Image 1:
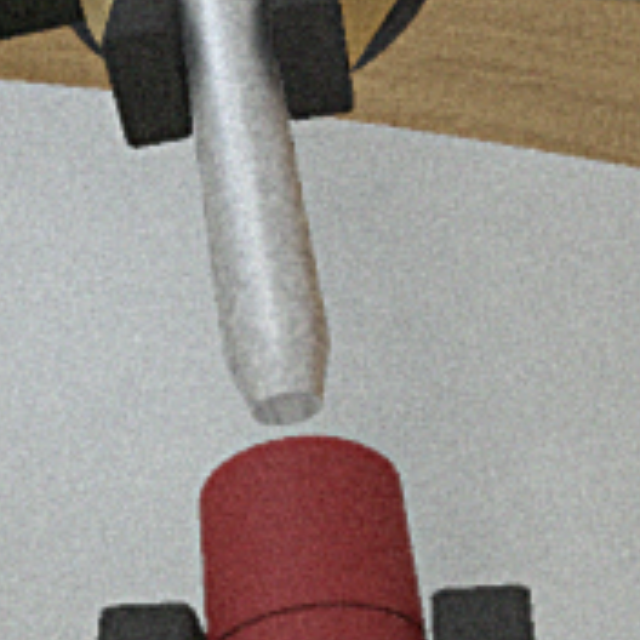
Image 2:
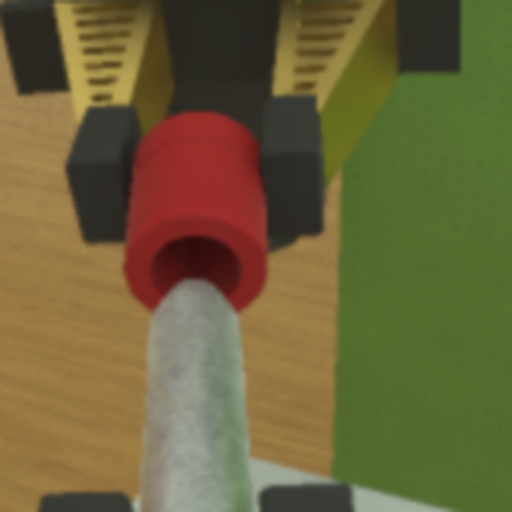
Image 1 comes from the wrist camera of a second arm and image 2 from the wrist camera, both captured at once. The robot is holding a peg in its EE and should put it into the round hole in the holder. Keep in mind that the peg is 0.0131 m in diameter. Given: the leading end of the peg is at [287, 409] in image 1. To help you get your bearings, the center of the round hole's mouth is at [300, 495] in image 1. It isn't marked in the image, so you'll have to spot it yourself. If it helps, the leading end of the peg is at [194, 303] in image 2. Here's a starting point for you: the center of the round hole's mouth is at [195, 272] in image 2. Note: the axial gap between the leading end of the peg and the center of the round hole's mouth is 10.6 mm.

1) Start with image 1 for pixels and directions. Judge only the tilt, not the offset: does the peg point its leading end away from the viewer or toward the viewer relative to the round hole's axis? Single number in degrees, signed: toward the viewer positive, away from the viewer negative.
-11
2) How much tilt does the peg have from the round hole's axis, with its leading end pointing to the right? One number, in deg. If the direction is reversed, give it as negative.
3
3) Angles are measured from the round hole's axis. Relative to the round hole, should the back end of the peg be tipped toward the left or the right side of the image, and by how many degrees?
Toward the right side, 3 degrees
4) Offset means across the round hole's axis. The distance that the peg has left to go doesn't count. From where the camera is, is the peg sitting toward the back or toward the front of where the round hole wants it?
front
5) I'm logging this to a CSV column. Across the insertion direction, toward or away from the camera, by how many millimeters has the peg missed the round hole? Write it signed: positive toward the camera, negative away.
2.5
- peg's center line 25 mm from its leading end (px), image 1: [258, 236]
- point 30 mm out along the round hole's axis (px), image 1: [280, 304]
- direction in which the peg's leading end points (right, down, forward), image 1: [0.20, 0.90, -0.39]
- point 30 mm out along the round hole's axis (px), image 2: [192, 409]
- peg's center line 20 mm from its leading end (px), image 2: [195, 376]
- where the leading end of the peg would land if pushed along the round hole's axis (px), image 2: [195, 259]
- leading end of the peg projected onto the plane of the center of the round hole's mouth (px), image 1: [294, 483]
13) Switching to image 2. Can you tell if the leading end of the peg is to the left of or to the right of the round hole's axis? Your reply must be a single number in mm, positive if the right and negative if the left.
-0.1
